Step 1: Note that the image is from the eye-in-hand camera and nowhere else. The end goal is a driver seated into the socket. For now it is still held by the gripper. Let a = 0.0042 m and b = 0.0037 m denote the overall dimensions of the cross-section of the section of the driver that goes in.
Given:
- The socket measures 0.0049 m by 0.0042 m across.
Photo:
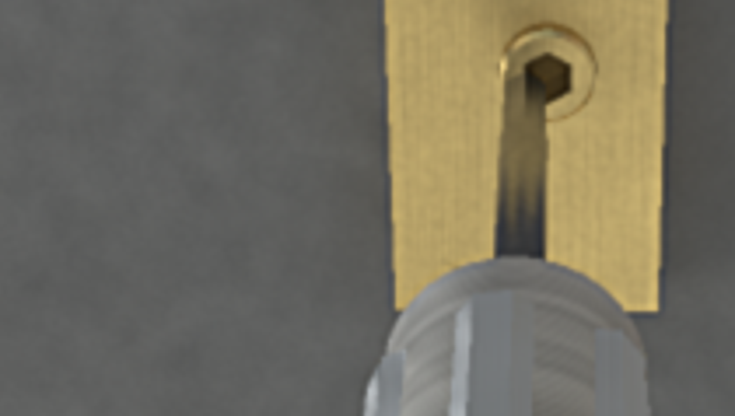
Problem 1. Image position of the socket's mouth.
[547, 78]
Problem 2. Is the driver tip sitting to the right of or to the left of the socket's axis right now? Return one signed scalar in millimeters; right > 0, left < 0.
-1.9
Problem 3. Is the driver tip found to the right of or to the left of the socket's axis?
left
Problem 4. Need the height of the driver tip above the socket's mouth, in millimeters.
0.2 mm
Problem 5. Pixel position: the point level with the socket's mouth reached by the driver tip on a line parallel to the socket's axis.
[525, 92]
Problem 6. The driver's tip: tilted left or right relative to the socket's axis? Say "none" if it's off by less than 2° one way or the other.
none
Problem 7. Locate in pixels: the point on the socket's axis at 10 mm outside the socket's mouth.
[546, 127]
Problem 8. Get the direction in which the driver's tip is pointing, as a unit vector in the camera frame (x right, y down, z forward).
[0.00, -0.62, 0.78]
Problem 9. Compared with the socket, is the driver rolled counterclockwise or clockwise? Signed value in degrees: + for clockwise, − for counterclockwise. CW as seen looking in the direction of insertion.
0
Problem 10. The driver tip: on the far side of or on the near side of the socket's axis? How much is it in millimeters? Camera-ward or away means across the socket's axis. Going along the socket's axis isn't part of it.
far side, 1.3 mm
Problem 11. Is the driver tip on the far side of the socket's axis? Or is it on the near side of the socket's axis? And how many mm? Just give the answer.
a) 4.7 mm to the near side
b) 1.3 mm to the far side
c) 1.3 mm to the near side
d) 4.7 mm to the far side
b
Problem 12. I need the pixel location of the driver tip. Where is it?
[525, 93]
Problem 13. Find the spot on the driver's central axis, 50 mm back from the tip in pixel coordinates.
[515, 381]
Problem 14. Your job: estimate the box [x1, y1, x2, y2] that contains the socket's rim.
[523, 52, 572, 103]
